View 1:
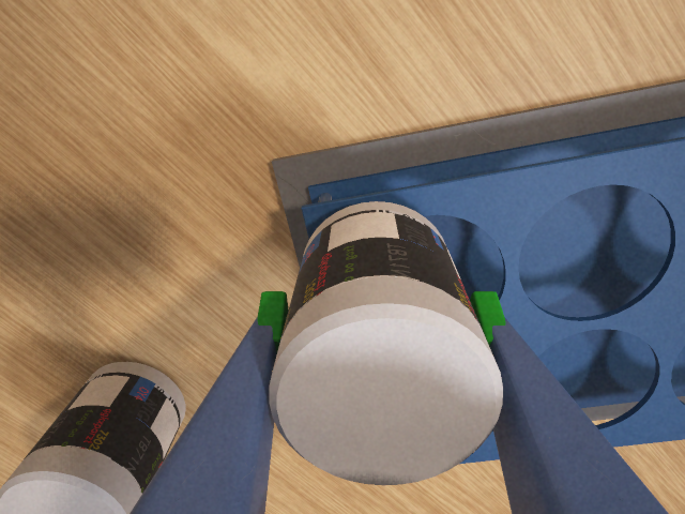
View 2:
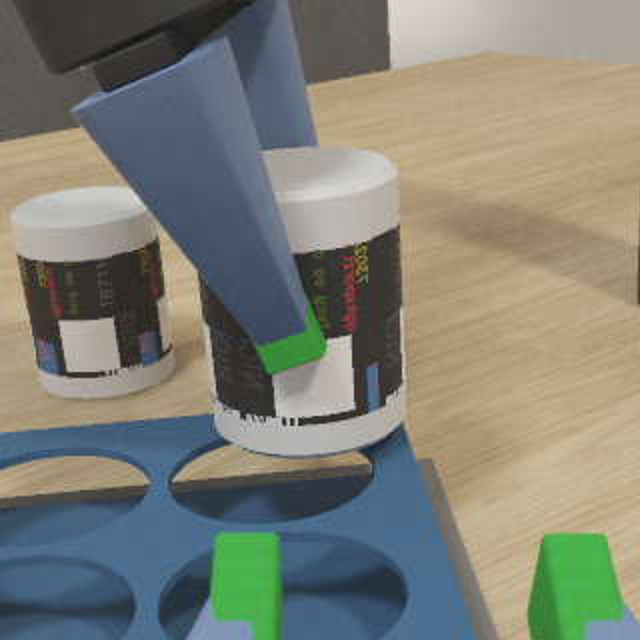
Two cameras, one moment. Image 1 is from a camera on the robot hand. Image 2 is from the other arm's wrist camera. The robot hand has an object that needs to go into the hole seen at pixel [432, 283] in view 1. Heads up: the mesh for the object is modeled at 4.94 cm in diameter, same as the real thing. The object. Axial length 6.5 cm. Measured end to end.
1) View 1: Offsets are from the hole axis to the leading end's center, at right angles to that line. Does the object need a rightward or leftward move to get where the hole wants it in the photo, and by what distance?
Rightward, 18 mm

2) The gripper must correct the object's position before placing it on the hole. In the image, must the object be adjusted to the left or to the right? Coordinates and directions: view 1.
To the right

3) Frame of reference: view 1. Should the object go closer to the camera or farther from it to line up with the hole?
Farther
